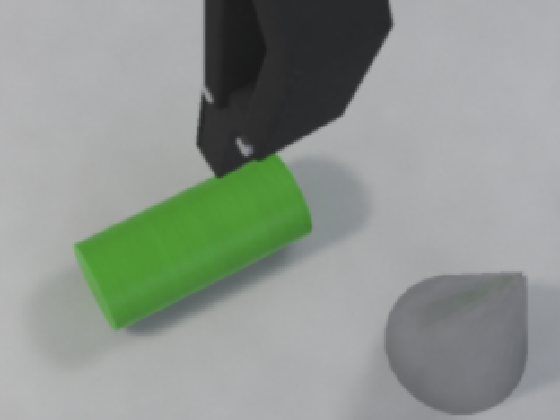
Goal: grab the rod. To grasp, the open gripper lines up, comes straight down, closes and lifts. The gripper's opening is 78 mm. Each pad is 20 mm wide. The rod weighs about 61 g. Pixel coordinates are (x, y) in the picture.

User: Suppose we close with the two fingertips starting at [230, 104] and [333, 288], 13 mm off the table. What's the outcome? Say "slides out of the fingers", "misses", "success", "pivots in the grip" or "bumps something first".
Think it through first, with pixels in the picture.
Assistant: Way in: clear.
The fingers overlap it by 20 mm from their tips.
Width at the pads: 33 mm
Once gripped, the pads press on it head-on.
Weight: about 61 g
Center of mass: [192, 239], 35 mm horizontally from the middle of where it's gripped
The pads can hold that.
Answer: success
